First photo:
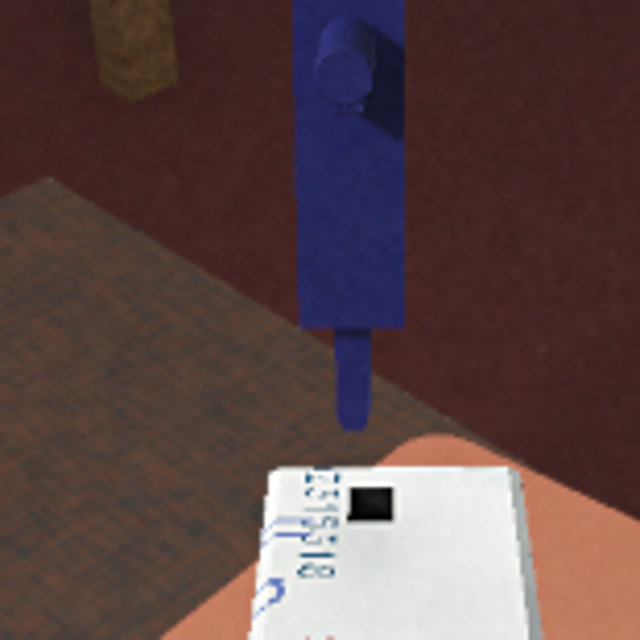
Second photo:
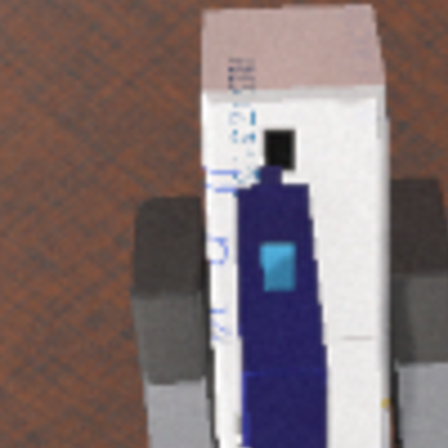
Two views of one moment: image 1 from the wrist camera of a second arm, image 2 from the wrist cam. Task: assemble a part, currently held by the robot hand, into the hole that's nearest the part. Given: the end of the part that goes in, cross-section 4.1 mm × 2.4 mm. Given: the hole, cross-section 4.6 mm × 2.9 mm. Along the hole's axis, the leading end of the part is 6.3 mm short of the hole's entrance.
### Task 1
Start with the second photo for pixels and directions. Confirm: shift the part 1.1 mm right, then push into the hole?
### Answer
Yes. It's already straight, so go ahead.
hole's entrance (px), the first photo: (371, 503)
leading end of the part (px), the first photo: (354, 424)
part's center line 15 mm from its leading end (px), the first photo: (352, 224)
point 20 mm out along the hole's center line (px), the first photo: (366, 243)
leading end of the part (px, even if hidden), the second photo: (269, 176)
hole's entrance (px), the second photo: (279, 150)
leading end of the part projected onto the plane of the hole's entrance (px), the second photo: (268, 149)
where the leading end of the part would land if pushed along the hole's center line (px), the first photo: (355, 502)
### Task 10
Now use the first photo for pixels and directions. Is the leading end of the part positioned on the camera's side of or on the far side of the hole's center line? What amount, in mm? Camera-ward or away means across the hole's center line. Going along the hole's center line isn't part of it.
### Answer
0.2 mm to the far side
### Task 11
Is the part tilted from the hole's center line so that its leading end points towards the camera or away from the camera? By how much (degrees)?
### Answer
0°
